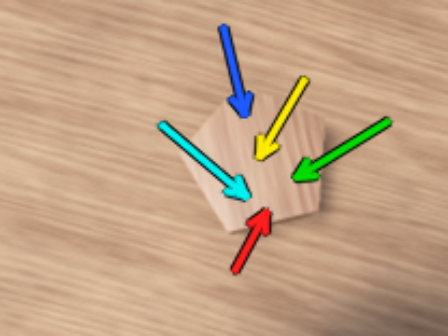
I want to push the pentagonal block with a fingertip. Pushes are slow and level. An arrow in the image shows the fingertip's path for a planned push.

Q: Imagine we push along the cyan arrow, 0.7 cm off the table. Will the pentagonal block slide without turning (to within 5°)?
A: No.
